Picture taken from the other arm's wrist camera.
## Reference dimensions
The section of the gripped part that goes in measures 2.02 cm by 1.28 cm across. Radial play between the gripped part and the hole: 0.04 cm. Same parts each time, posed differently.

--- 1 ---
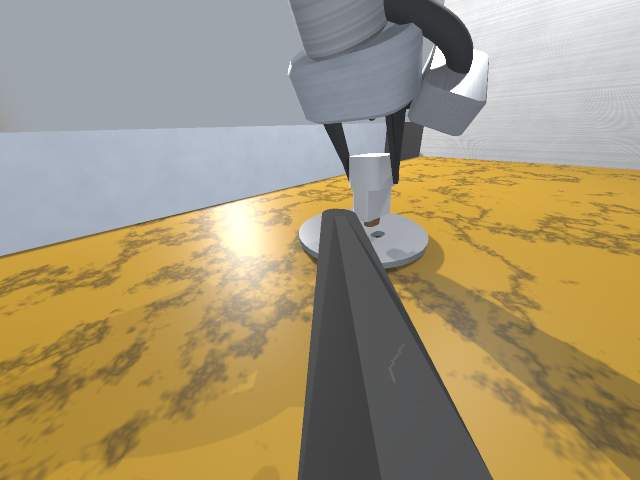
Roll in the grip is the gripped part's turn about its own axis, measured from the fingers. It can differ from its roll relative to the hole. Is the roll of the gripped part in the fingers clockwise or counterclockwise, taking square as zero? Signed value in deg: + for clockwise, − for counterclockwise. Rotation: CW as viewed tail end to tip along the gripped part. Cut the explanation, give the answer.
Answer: 20.1
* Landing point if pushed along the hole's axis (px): [370, 238]

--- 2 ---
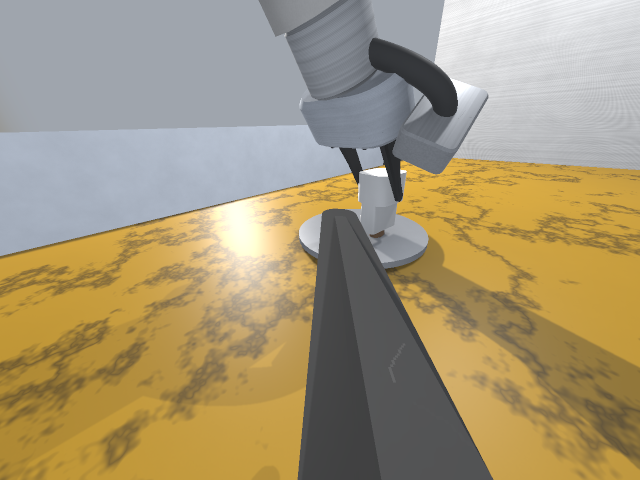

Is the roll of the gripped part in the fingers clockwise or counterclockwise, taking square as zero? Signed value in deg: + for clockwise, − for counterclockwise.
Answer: 4.8
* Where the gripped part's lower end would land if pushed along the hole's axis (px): [376, 234]
